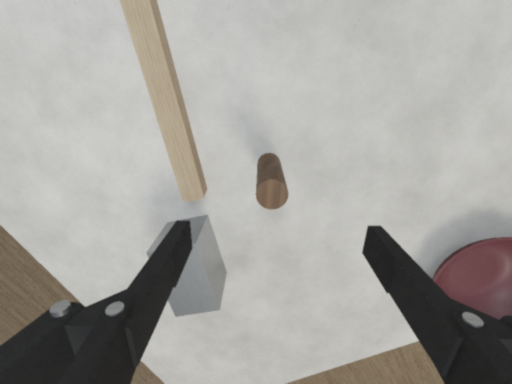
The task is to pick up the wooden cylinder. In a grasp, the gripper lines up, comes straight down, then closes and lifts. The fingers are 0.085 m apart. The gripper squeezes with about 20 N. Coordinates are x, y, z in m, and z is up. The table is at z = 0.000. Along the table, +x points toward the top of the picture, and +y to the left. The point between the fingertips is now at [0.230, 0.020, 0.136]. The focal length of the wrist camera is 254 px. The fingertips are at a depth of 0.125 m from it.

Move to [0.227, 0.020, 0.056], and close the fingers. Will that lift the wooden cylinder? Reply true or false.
true

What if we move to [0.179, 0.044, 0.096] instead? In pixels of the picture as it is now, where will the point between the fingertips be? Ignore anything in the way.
[238, 267]

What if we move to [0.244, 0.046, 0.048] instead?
[238, 161]

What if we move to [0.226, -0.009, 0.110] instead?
[323, 220]

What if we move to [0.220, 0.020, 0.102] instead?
[273, 221]
